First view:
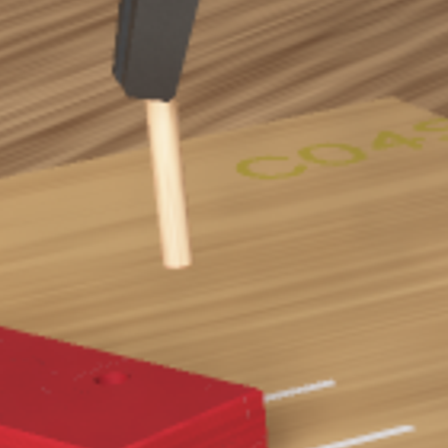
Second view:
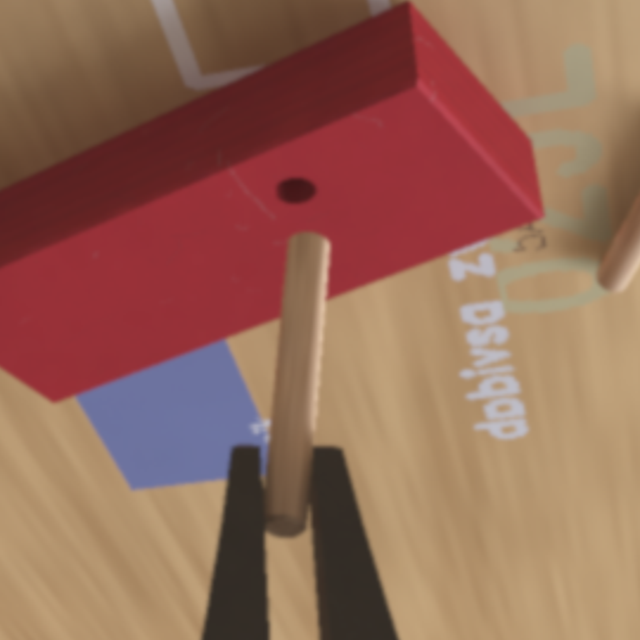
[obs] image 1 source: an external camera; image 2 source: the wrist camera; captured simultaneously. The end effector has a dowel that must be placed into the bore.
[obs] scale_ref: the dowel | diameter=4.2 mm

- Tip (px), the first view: (178, 266)
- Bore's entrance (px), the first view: (111, 379)
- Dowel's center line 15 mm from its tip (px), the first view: (167, 157)
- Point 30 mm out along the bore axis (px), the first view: (91, 166)
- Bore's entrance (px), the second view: (295, 190)
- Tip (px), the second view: (308, 241)
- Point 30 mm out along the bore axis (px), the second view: (307, 429)
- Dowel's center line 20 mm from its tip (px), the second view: (293, 414)
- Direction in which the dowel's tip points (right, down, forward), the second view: [0.13, -0.75, 0.65]
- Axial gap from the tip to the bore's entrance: 14.6 mm
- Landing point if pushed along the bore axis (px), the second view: (302, 130)
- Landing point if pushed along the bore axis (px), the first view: (187, 369)
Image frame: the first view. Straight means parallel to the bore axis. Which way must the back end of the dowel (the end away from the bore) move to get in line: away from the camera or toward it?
Toward it
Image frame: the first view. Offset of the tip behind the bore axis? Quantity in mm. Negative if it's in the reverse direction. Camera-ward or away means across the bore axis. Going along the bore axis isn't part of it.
+1.3
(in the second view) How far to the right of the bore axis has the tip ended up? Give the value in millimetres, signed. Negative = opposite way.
+1.1
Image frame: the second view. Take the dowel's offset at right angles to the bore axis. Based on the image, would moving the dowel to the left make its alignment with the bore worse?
No
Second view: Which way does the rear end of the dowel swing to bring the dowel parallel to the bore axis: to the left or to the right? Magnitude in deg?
6.7° right
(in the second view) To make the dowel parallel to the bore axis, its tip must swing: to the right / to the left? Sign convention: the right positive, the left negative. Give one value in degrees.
-6.7
